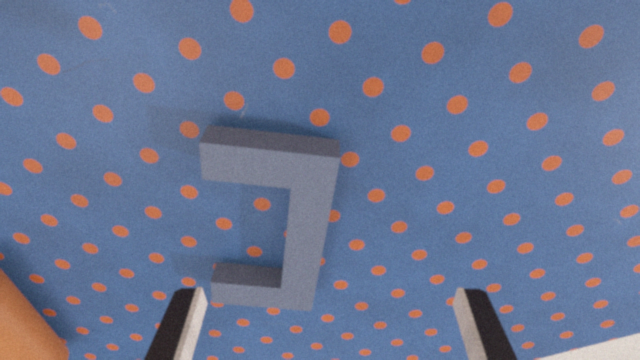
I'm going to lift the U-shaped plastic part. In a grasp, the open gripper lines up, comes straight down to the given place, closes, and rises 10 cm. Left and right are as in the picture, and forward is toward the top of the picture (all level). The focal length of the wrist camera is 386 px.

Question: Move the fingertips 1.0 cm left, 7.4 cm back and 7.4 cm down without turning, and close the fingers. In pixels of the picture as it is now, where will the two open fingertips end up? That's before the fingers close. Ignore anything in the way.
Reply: [241, 264] and [378, 264]

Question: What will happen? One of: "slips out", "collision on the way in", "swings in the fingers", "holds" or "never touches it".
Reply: holds
